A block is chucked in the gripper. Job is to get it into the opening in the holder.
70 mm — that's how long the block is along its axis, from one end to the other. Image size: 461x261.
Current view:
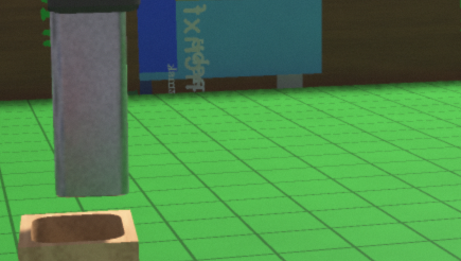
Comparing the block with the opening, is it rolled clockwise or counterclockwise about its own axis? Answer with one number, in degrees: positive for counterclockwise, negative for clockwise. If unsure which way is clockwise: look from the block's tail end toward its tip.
1

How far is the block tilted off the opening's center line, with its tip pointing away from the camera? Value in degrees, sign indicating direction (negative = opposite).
0

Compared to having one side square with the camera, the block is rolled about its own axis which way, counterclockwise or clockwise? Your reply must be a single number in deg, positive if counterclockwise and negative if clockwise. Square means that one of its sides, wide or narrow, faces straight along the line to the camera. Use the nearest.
2

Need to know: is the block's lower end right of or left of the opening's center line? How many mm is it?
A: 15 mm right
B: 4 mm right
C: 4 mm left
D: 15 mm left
B

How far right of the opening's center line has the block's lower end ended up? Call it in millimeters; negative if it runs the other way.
4

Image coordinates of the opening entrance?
[77, 227]

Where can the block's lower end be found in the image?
[91, 187]

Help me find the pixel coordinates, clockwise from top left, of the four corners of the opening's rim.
[32, 217], [120, 212], [126, 238], [29, 244]

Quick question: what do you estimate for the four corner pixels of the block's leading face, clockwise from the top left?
[54, 178], [124, 176], [130, 195], [55, 198]

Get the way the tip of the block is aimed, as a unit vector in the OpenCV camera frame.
[-0.01, 0.98, 0.21]

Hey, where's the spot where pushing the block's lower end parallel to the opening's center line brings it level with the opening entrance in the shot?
[93, 228]

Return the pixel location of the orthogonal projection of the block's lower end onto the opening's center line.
[75, 186]
